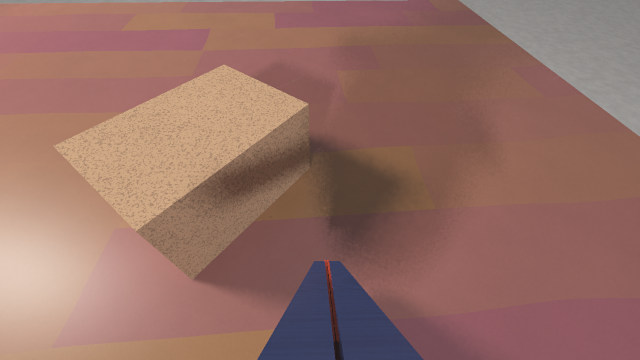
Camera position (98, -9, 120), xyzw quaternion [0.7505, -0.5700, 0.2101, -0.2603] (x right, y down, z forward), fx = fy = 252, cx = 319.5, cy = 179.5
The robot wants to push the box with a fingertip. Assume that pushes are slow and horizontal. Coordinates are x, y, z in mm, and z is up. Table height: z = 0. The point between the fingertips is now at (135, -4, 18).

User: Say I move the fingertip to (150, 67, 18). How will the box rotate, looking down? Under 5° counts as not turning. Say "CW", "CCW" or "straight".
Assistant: CW

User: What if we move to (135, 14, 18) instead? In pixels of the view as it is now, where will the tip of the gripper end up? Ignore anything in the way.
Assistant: (284, 257)

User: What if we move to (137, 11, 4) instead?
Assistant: (294, 265)

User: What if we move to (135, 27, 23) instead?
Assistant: (253, 243)

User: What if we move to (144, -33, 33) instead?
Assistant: (411, 251)

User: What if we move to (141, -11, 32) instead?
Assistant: (350, 244)

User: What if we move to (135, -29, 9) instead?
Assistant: (382, 292)
